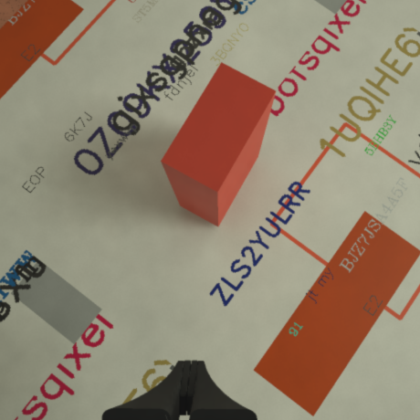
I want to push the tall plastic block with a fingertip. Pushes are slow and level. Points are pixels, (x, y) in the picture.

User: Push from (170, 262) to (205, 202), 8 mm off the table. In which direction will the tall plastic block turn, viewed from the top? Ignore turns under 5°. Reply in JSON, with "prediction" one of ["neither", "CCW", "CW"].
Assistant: {"prediction": "neither"}

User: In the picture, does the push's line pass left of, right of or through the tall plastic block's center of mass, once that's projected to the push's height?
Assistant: Through it

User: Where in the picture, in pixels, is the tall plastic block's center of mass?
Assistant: (219, 158)

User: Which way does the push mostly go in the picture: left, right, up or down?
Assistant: up
